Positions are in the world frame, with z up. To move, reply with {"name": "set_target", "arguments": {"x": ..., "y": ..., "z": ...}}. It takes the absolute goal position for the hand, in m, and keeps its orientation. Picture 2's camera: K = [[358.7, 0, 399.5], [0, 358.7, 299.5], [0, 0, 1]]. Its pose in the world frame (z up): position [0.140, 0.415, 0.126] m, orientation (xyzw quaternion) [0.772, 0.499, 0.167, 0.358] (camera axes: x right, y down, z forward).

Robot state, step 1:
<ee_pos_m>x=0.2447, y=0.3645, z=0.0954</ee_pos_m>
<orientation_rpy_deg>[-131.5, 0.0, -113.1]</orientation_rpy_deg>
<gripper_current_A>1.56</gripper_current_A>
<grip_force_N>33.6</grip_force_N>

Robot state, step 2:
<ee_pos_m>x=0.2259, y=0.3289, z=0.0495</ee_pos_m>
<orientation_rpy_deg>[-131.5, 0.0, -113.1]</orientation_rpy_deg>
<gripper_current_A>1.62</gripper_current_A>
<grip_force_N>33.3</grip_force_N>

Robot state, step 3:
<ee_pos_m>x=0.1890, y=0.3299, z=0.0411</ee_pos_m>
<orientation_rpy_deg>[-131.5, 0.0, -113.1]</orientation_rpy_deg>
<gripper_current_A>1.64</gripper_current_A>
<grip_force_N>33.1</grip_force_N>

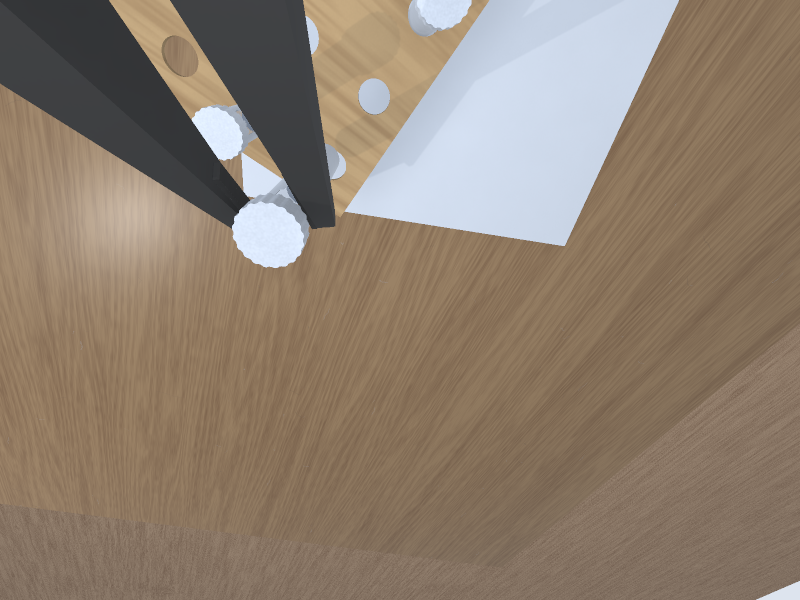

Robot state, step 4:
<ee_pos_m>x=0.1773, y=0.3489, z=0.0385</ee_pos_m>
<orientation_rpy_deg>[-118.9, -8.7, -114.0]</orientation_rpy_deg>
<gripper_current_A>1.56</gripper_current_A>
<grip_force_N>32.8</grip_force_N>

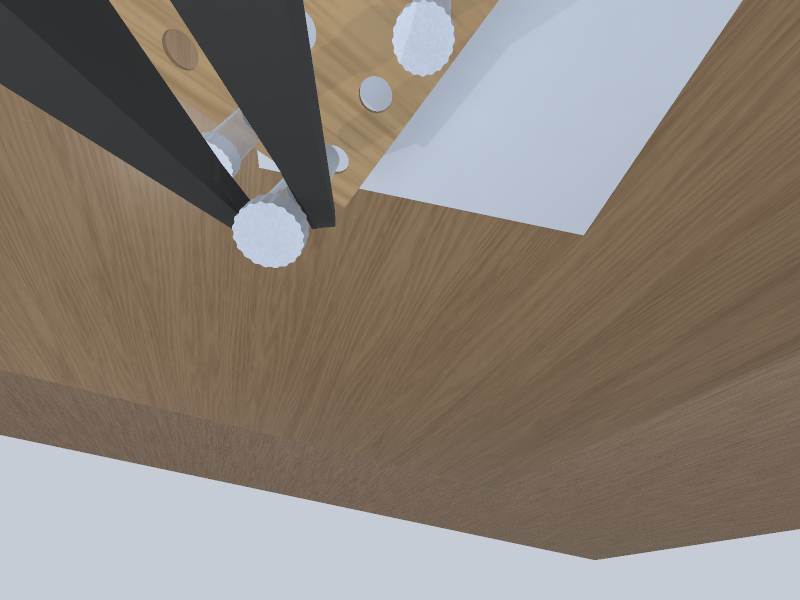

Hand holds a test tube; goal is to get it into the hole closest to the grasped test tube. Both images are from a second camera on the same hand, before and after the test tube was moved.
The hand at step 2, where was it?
x=0.2259, y=0.3289, z=0.0495
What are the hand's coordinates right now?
x=0.1773, y=0.3489, z=0.0385
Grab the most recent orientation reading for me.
[-118.9, -8.7, -114.0]
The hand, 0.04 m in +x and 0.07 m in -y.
{"name": "set_target", "arguments": {"x": 0.2173, "y": 0.2789, "z": 0.0385}}
